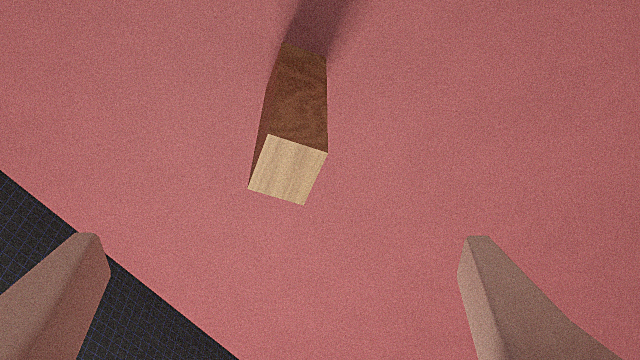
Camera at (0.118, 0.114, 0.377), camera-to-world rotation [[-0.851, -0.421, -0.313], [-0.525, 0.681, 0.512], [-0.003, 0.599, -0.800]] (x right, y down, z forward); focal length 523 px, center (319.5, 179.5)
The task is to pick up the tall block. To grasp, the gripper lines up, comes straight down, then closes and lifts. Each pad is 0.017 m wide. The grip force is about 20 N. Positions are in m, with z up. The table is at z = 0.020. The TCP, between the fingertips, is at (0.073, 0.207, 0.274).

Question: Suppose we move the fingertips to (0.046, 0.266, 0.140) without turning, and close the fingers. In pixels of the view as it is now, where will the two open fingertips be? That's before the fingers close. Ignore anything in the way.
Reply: (198, 165) and (375, 166)

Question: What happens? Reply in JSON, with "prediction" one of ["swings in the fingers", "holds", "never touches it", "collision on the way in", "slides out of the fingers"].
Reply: {"prediction": "holds"}
